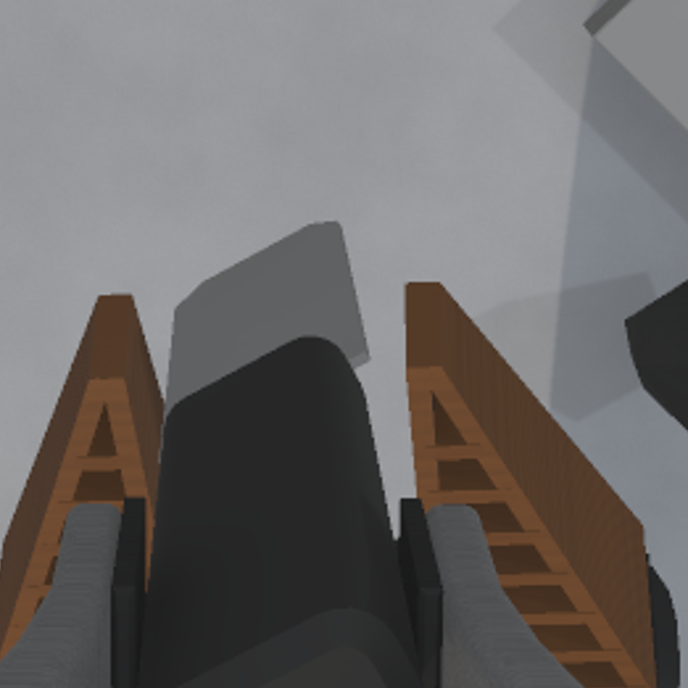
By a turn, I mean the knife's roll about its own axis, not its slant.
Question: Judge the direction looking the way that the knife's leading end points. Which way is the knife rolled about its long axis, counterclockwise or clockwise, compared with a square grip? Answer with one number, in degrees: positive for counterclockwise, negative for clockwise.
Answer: +29
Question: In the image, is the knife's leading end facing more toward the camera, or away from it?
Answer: away
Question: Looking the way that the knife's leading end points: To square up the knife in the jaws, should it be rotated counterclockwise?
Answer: no
